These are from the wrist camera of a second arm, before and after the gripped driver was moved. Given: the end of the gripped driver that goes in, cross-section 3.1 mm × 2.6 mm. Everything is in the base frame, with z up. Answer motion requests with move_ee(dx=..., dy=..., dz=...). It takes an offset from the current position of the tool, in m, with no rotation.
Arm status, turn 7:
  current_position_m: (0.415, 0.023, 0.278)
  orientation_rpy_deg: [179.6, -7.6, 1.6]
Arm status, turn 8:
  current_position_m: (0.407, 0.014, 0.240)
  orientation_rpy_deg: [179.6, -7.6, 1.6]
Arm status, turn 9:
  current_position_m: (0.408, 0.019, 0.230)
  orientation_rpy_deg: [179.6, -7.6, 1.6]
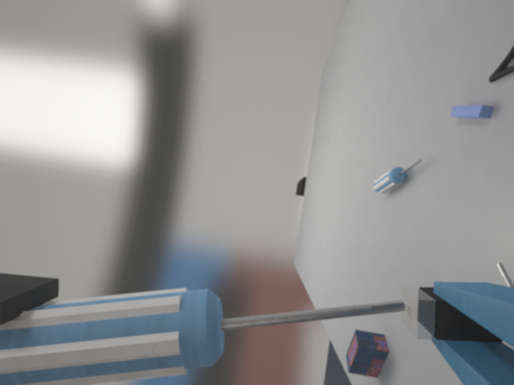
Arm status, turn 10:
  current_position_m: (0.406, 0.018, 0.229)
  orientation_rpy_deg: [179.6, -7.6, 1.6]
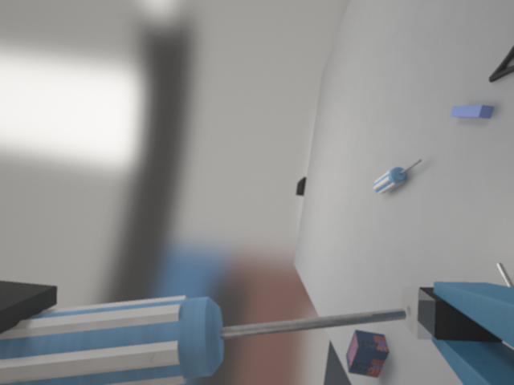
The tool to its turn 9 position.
move_ee(dx=0.002, dy=0.001, dz=0.001)
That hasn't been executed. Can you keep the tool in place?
move_ee(dx=0.000, dy=0.000, dz=0.000)
